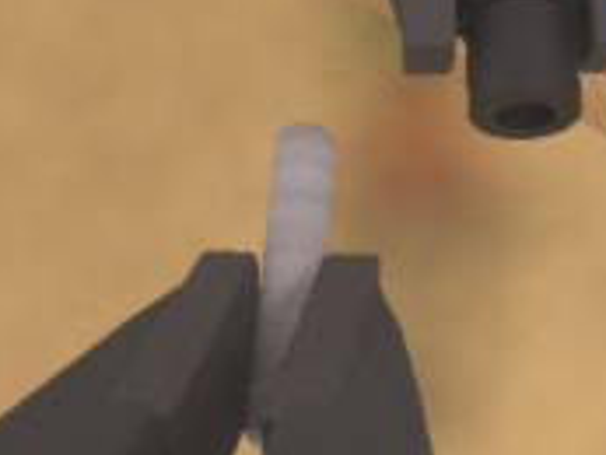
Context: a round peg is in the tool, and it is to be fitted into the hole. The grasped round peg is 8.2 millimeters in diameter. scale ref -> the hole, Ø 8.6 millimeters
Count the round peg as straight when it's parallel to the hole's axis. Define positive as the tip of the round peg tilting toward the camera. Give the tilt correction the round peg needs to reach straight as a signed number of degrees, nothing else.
4

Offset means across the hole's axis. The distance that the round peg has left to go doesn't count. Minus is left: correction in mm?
30.0 mm

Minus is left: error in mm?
-30.0 mm

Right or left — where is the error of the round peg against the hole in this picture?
Left

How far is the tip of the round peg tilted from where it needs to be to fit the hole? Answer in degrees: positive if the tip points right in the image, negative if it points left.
+4°
